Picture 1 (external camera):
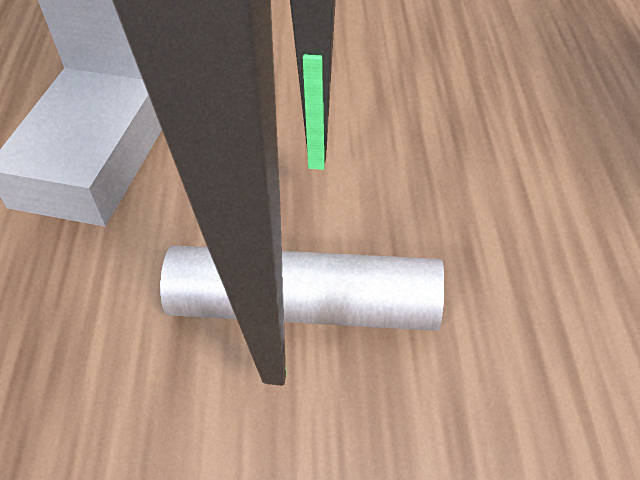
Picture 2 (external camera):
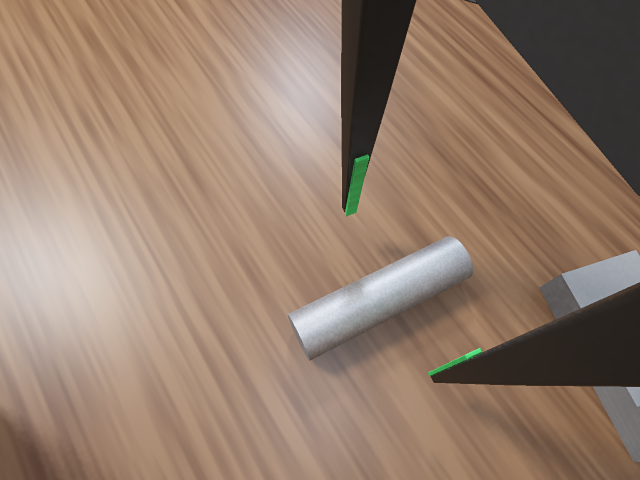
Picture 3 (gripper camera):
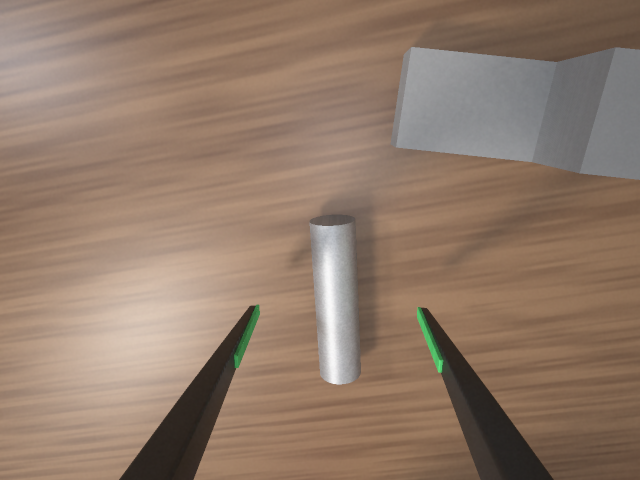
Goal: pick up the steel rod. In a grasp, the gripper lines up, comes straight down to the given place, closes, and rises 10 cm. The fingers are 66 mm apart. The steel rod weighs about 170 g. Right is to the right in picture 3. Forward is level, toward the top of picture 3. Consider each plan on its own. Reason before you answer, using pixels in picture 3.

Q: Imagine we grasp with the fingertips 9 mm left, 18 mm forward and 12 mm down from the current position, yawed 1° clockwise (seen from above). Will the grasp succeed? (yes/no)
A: Open fingertips: (242, 258) and (393, 260)
Their height above the table: 10 mm
Way in: clear.
The fingers overlap it by 10 mm from their tips.
Width at the pads: 20 mm
Once gripped, the pads press on it about 10° from head-on.
Weight: about 170 g
Center of mass: (336, 300), 19 mm horizontally from the middle of where it's gripped
The pads can hold that.
Answer: yes

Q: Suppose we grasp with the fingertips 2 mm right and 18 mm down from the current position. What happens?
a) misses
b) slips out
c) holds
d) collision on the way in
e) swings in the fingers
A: Open fingertips: (271, 292) and (414, 293)
Their height above the table: 3 mm
Way in: clear.
The fingers overlap it by 16 mm from their tips.
Width at the pads: 19 mm
Once gripped, the pads press on it head-on.
Weight: about 170 g
Center of mass: (336, 300), 1 mm horizontally from the middle of where it's gripped
The pads can hold that.
Answer: c
